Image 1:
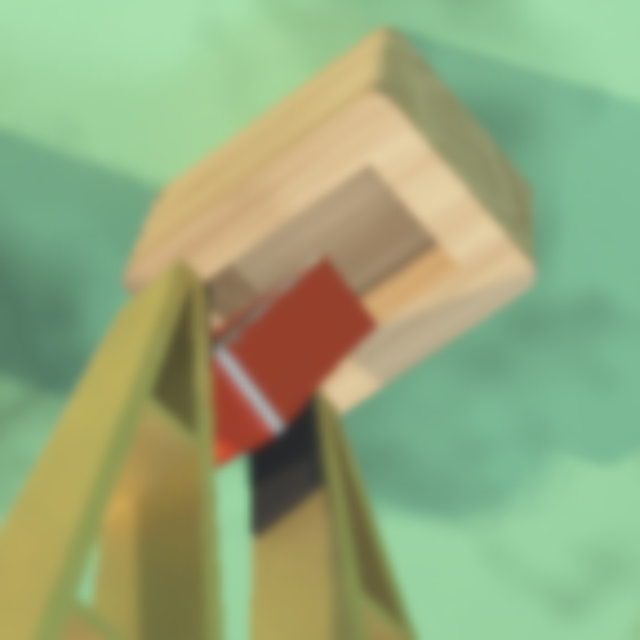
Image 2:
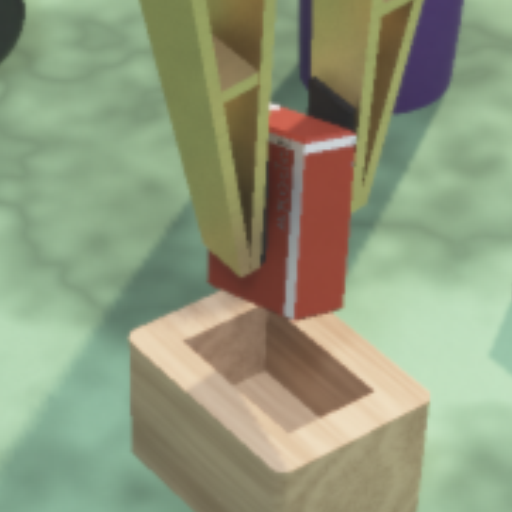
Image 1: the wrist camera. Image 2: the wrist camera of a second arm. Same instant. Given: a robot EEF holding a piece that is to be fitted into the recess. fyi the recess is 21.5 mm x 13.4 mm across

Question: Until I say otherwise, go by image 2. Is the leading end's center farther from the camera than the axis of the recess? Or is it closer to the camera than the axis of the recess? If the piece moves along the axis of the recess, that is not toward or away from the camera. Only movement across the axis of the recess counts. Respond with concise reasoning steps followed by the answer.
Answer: Image 2: leading end at (274, 298), recess at (277, 365)
Image 1: leading end at (292, 327), recess at (325, 278)
Let g be the gap along the axis, d the offset away from image 2's camera, and s the offset to the right in image 2
s ≈ -0.8 mm
In image 2 it looks 8.0 mm out along the axis: 0.77 g + 0.64 d = 8.0
In image 1 it looks -2.0 mm across the axis (right is positive): -0.98 d - 0.18 s = -2.0
Solving: g = 8.6 mm, d = 2.2 mm
So: Farther
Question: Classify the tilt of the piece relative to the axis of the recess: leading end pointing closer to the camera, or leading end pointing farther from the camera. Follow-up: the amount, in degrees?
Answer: 19° closer
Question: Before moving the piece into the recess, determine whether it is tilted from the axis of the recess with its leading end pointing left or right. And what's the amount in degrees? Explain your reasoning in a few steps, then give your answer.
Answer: Leading end at (274, 298)
20 mm back along its center line: (283, 134)
If it were straight, that would be at (280, 159)
The difference has a component of 2.7 px right
At about 8.67 px/mm, that's 2.7 / 8.67 = 0.3 mm
Its tail end leans asin(0.3 / 20) = 1° that way, so its leading end points left
So: 1° left
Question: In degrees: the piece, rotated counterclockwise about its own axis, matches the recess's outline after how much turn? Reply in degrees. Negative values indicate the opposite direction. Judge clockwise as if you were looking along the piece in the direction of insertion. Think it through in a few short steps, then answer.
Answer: Across its leading end, its midline runs from (252, 303) to (295, 293)
Matched to the recess, that would run from (251, 303) to (296, 294)
So it's rolled about 2° counterclockwise
So: -2
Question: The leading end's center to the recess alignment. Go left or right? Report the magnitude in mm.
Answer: 0.8 mm right
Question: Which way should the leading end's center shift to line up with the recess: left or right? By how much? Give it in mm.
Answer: 0.8 mm right
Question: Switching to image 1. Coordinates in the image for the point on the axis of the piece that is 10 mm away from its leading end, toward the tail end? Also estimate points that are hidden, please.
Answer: (242, 375)
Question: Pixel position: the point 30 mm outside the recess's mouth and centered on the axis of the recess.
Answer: (292, 445)
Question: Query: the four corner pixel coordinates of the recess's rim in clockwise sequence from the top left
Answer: (192, 288), (369, 162), (461, 268), (283, 389)
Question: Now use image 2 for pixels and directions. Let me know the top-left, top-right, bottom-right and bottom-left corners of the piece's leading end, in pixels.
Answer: (213, 286), (255, 277), (336, 311), (293, 321)
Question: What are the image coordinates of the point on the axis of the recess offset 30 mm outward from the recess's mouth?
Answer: (286, 160)
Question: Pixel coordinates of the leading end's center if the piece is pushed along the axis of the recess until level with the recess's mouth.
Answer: (271, 354)
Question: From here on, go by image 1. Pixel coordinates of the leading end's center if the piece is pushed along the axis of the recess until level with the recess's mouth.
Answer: (301, 285)
